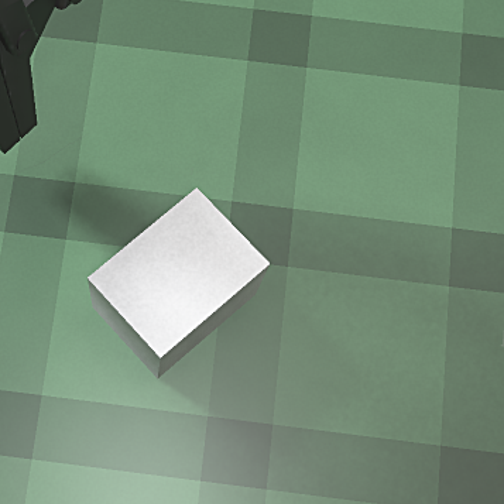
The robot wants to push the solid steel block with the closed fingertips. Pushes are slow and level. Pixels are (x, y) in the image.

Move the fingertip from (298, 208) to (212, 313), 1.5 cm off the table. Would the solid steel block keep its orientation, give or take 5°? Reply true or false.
false
